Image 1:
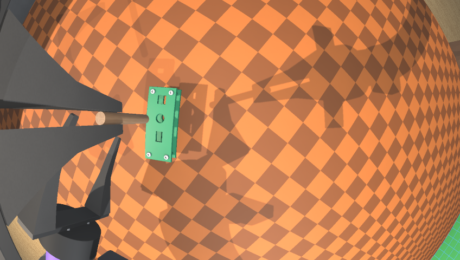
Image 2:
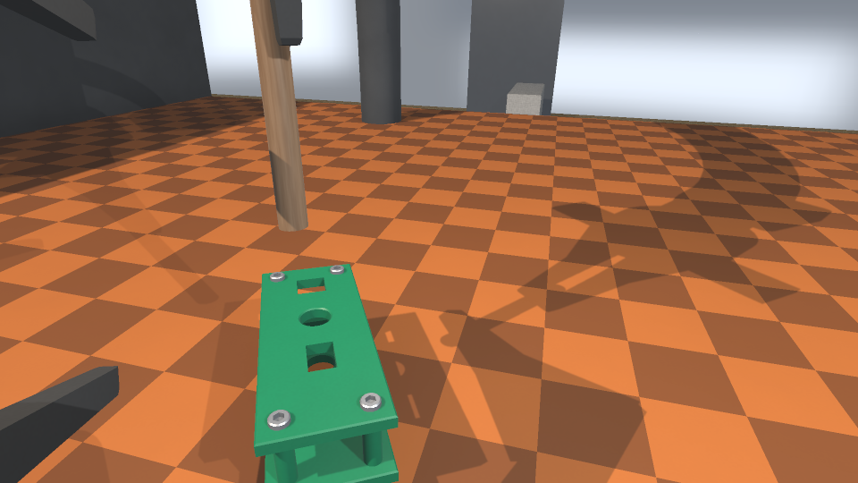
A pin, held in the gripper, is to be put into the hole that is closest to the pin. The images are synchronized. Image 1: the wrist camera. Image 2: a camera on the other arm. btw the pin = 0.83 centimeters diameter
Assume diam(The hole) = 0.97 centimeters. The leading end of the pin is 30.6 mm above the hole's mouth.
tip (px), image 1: [145, 119]
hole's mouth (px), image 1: [160, 118]
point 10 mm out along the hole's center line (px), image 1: [156, 118]
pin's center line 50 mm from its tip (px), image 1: [115, 118]
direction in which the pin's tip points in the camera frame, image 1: [-0.02, -0.05, 1.00]
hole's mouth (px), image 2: [315, 316]
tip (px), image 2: [293, 226]
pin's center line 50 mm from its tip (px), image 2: [271, 37]
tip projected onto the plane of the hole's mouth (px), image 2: [303, 316]
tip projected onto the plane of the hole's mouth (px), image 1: [157, 117]
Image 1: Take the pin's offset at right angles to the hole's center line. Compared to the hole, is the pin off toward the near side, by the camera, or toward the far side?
Toward the far side, 3.3 mm.
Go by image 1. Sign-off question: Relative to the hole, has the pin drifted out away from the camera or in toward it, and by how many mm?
Out away from the camera, 3.3 mm
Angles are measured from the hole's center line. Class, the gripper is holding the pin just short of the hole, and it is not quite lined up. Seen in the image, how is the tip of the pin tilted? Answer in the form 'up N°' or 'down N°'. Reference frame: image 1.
down 4°
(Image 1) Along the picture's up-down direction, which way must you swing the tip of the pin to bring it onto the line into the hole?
Upward
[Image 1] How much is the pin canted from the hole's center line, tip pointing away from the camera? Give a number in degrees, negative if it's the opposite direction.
1
